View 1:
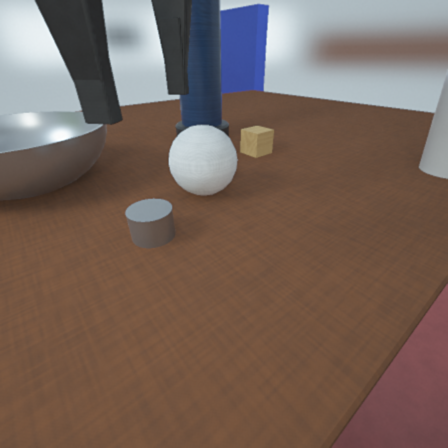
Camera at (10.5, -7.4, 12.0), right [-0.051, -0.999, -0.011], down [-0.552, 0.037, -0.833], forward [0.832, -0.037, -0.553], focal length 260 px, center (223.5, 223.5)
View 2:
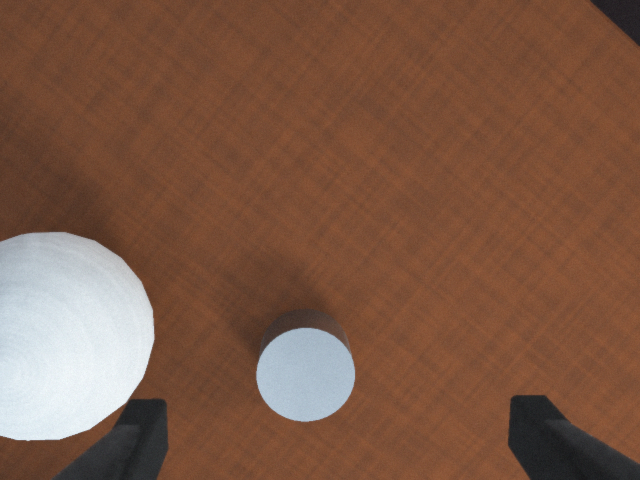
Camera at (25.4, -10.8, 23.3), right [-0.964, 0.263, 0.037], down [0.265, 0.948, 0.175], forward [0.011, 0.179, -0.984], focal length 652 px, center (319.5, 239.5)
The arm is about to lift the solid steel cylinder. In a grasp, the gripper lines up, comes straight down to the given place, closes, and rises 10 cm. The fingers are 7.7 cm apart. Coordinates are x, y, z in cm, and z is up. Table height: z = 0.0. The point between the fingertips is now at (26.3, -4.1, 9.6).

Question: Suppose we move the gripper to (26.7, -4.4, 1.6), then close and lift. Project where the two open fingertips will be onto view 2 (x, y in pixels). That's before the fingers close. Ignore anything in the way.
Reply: (198, 314) and (421, 313)

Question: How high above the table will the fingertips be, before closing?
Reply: 1.6 cm

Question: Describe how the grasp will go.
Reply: A finger catches its edge, and pushes it aside.

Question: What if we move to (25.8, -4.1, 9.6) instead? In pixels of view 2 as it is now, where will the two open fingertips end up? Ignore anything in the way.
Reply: (186, 420) and (526, 416)

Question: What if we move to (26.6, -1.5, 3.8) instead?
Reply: (216, 420) and (456, 417)

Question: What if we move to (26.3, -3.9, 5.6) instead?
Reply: (196, 367) and (465, 365)
